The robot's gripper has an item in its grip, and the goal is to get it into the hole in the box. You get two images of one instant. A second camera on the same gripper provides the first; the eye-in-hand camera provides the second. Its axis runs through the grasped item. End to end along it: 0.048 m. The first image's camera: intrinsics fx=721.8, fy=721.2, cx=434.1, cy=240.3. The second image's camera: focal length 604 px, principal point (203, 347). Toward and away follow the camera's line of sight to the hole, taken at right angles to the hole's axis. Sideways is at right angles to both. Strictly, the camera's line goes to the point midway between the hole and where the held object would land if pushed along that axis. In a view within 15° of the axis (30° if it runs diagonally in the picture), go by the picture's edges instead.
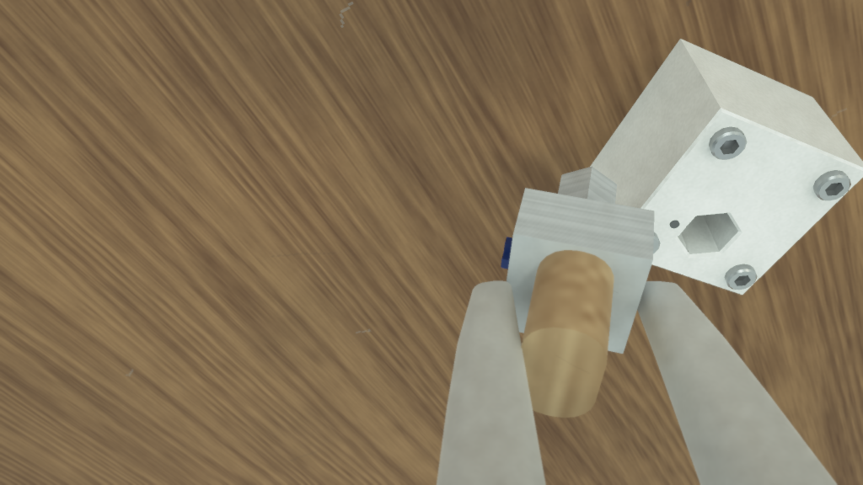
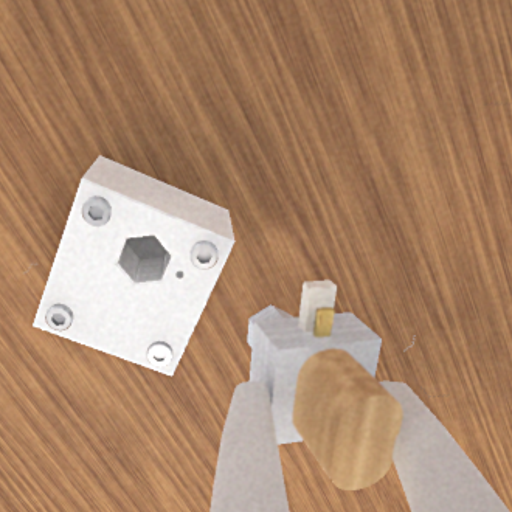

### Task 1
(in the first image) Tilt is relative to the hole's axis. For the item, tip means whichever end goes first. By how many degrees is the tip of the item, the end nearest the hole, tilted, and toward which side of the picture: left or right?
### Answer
13° to the right
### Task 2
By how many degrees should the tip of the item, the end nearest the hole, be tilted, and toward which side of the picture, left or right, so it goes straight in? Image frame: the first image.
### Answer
13° to the left
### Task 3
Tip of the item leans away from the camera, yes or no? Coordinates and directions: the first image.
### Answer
Yes
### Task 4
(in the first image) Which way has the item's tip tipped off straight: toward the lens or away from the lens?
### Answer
Away from the lens, by 8°.
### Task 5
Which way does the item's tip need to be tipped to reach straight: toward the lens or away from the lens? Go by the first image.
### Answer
Toward the lens, by 8°.
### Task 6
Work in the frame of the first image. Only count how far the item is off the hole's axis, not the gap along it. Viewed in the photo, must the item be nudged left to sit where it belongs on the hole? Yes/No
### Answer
No
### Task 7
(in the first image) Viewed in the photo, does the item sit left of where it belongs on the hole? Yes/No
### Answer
Yes
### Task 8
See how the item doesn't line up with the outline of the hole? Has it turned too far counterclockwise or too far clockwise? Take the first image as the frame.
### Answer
counterclockwise
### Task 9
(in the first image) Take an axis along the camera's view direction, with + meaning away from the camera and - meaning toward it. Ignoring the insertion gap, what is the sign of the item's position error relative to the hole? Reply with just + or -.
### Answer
-
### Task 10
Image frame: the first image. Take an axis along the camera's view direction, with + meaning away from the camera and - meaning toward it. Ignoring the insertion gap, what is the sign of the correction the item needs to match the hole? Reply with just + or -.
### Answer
+
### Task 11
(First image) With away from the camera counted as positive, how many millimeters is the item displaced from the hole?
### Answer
-27.2 mm
